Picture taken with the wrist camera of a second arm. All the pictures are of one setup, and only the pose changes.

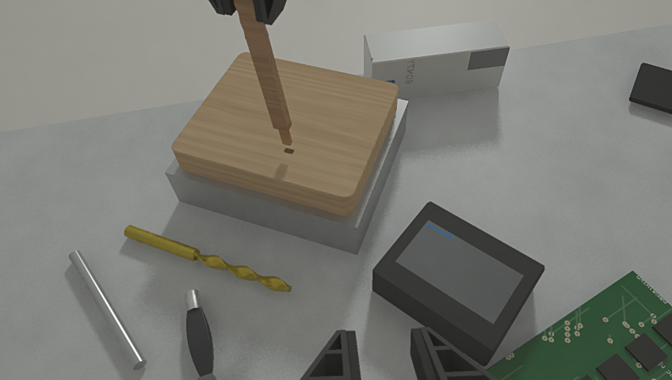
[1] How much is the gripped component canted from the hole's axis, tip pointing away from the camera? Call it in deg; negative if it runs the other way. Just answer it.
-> 0.9
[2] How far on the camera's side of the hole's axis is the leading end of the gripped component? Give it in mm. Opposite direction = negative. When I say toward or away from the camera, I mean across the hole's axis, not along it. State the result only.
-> 0.0
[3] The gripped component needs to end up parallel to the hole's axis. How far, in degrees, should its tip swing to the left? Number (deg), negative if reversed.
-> 4.1
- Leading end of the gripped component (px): (287, 143)
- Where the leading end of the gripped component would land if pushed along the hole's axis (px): (288, 151)
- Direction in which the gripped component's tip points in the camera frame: [0.11, 0.57, 0.81]

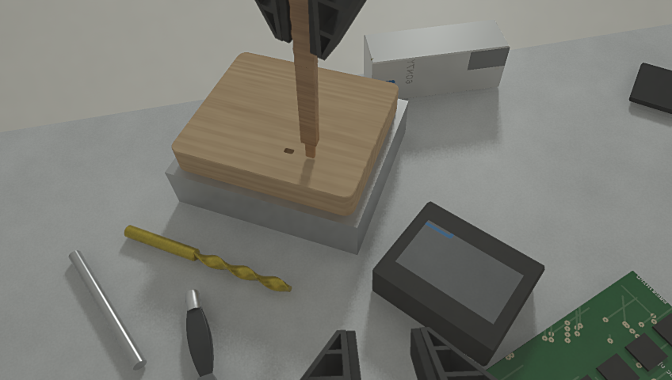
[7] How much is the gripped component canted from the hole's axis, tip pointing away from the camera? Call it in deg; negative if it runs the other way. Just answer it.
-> 7.4
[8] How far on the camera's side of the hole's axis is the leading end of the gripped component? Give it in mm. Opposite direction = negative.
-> 4.8
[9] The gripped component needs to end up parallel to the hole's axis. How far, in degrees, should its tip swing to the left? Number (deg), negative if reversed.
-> -2.0
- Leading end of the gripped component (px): (310, 155)
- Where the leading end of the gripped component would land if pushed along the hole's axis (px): (310, 157)
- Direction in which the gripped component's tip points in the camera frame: [-0.02, 0.50, 0.87]
